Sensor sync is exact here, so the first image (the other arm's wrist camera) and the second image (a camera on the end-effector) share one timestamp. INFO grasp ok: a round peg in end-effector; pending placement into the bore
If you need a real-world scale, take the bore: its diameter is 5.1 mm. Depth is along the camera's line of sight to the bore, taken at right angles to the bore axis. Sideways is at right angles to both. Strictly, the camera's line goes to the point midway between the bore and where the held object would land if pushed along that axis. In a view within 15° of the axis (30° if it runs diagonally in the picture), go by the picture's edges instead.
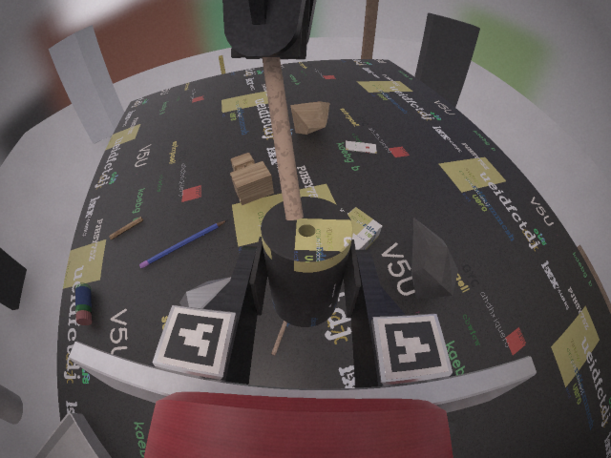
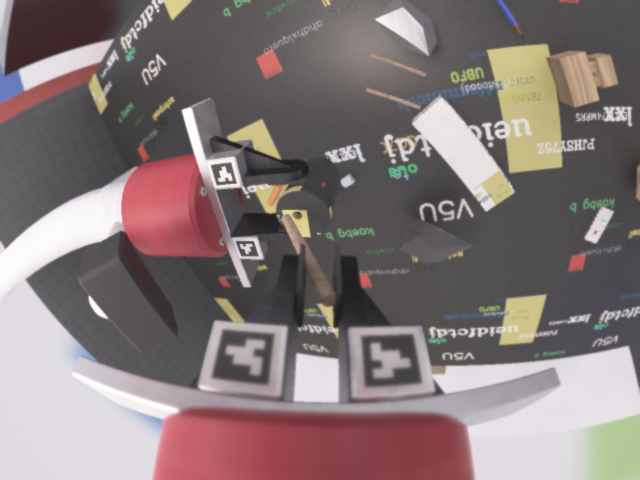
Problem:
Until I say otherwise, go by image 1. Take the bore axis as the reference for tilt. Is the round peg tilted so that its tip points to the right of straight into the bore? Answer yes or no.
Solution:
yes
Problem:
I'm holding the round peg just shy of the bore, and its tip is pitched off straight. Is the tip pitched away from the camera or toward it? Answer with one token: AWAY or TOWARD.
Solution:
TOWARD
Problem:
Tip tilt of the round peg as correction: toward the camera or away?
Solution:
As correction, the tip should be tilted 30° away from the camera.
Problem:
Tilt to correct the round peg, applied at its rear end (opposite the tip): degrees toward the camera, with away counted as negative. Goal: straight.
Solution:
30°
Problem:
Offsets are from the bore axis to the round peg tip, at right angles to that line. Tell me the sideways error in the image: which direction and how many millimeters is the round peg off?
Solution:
Left, 3 mm
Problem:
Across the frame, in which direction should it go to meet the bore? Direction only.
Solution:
right
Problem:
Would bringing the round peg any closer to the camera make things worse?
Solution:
Yes
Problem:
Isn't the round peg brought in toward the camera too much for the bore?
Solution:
Yes
